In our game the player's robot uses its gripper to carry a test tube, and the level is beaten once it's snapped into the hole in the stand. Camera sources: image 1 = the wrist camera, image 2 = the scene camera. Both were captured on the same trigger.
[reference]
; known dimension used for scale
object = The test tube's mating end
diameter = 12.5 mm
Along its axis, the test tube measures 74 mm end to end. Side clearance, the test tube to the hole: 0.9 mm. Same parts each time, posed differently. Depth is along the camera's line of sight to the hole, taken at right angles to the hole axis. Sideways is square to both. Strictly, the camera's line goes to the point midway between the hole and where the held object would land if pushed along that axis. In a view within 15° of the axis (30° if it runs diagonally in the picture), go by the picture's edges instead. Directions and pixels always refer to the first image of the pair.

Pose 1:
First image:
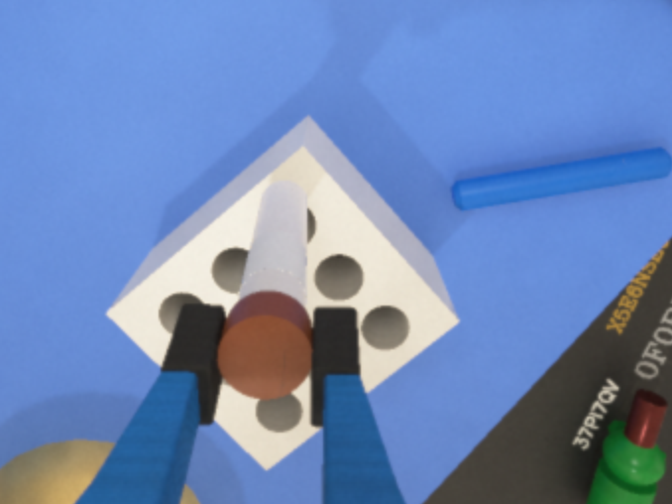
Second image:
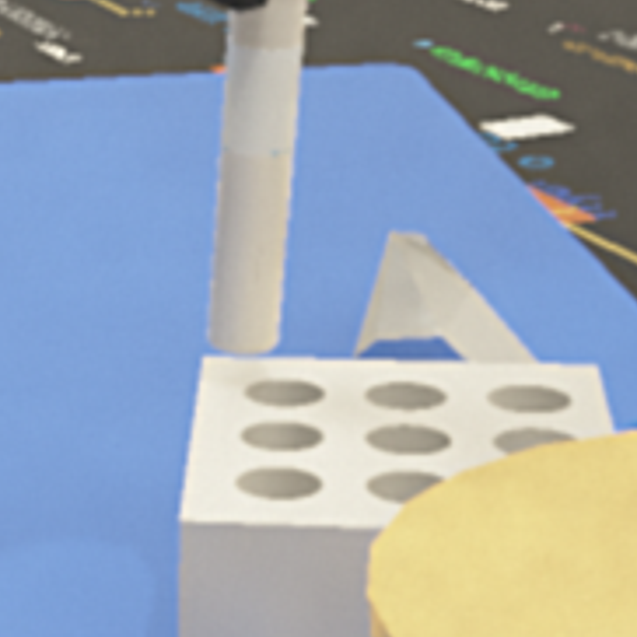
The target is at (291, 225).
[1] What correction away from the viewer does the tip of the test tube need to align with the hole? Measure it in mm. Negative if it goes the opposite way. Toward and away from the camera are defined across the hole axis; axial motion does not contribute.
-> 8.9
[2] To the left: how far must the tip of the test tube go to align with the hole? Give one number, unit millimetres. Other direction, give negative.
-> -3.0
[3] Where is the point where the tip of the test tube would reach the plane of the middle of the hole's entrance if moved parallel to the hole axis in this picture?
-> (286, 193)
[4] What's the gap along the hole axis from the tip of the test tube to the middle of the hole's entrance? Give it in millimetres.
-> 7.2 mm

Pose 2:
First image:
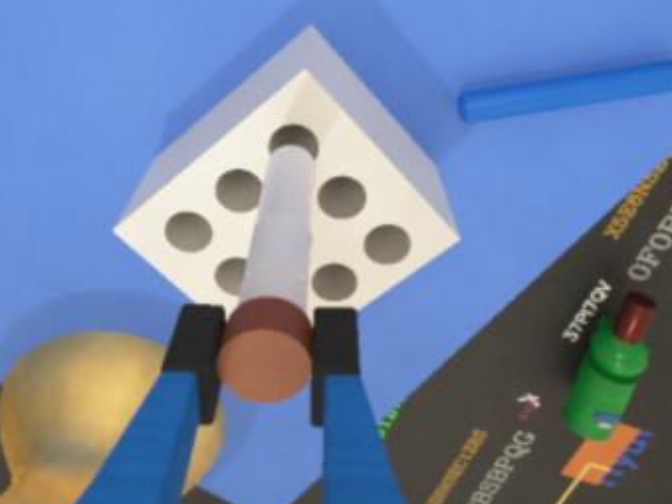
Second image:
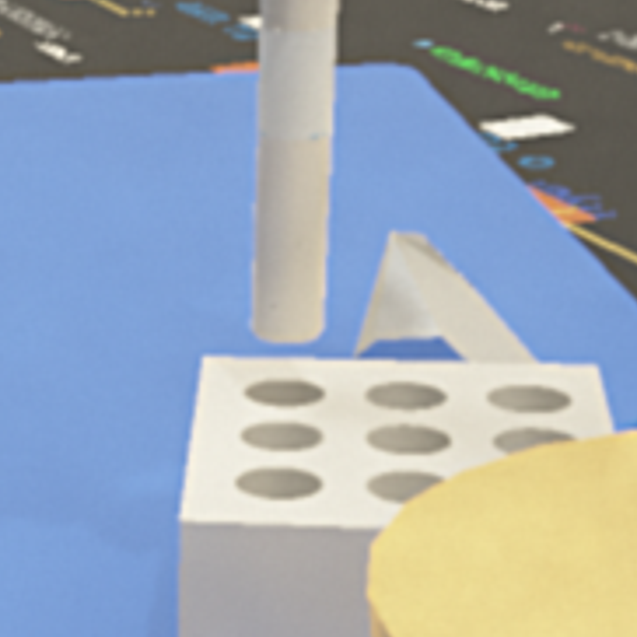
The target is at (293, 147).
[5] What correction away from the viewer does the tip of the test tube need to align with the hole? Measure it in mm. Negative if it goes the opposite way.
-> 0.0
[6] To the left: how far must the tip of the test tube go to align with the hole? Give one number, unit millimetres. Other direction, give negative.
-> 0.0
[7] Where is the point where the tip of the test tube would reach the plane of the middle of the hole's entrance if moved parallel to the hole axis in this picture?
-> (293, 147)
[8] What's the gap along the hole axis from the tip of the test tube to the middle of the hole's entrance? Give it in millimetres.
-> 11.3 mm

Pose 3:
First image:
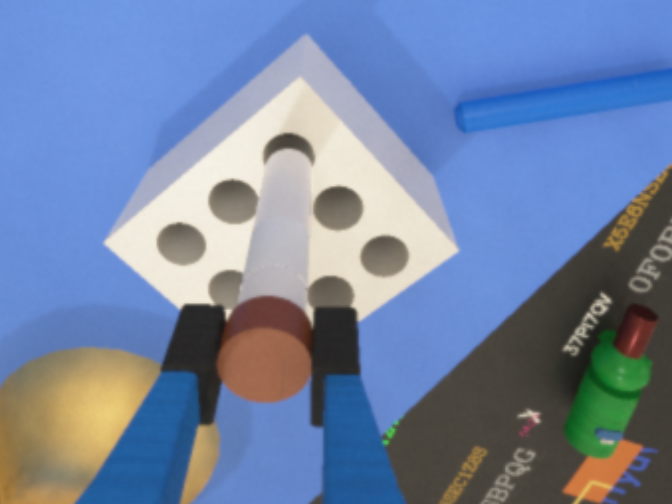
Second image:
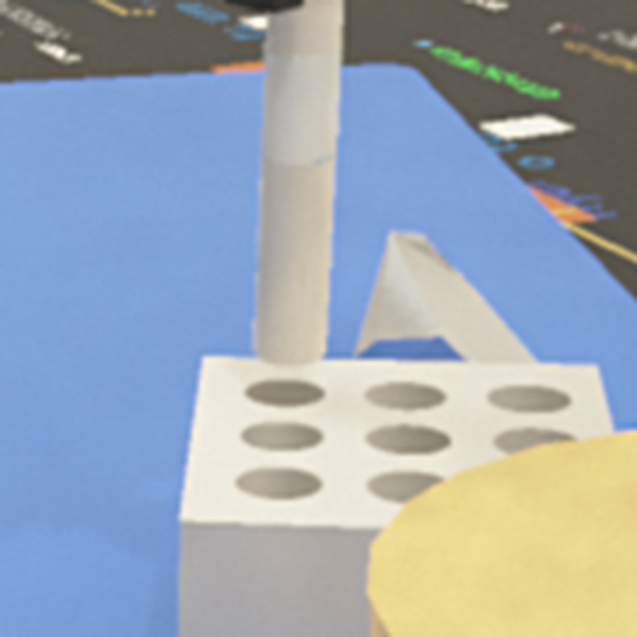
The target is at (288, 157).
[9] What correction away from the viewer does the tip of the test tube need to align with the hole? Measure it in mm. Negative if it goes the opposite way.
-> -0.3
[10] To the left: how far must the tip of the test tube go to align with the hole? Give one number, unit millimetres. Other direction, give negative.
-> 0.5
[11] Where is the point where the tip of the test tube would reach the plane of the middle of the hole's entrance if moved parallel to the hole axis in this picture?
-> (290, 158)
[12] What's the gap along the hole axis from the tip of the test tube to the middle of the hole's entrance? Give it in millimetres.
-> 7.1 mm

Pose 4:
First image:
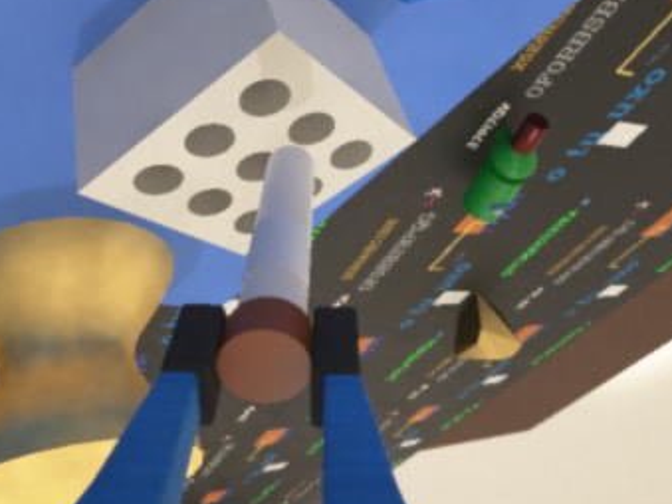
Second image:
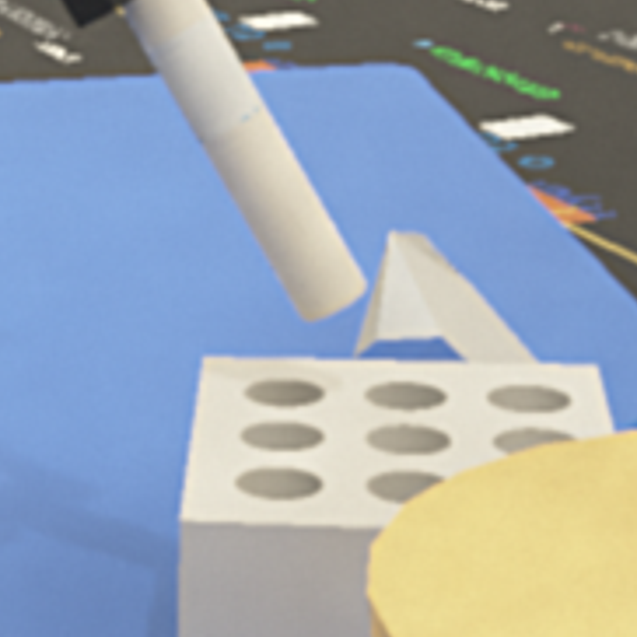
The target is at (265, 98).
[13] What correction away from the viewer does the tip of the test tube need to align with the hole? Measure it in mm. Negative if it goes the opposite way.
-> -8.5
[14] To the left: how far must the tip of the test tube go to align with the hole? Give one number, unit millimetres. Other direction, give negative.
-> 1.7
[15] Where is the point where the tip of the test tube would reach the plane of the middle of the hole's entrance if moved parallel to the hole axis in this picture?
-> (276, 116)
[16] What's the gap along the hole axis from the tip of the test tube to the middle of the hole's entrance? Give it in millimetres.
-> 17.7 mm

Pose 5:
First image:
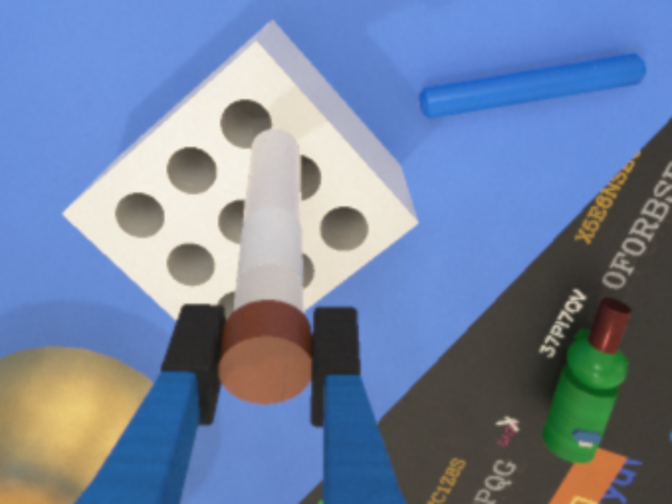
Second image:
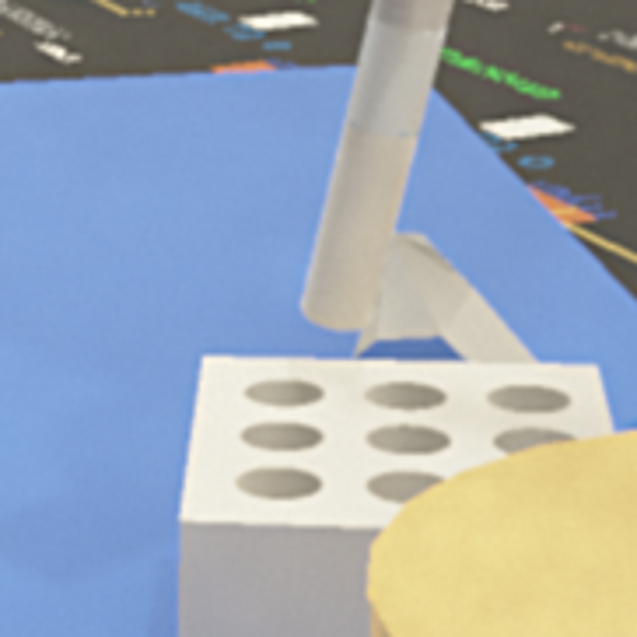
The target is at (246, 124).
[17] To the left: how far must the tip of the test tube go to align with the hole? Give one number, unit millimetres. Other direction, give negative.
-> 9.5
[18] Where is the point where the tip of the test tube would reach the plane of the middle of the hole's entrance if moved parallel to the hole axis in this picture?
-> (279, 134)
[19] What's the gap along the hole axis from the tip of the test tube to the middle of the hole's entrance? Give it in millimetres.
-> 12.8 mm

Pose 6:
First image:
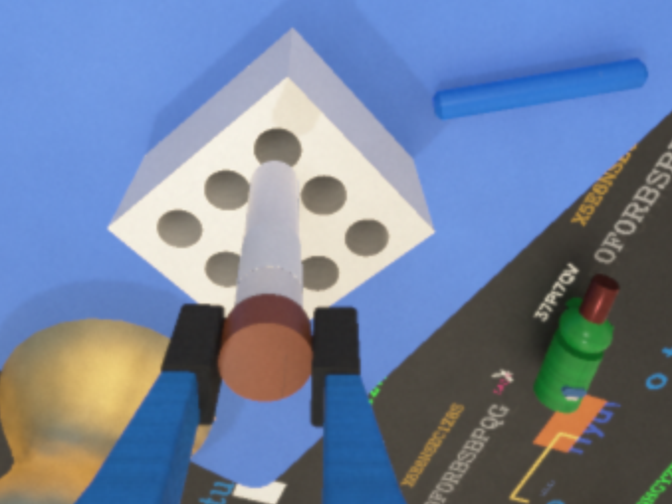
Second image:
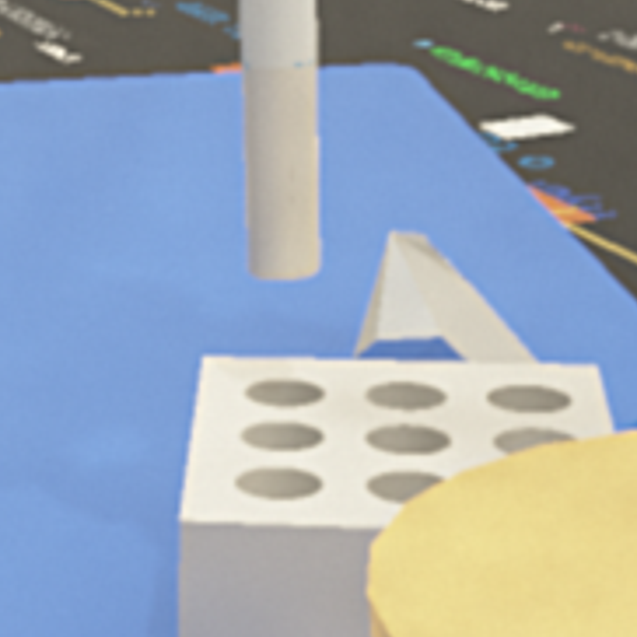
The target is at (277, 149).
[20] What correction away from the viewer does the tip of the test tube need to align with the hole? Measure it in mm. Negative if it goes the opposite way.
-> 1.5
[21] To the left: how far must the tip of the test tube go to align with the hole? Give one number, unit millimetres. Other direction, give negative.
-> 0.1
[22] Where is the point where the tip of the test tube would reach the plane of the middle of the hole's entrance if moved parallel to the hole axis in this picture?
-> (278, 145)
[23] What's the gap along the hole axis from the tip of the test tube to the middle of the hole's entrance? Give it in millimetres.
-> 22.0 mm
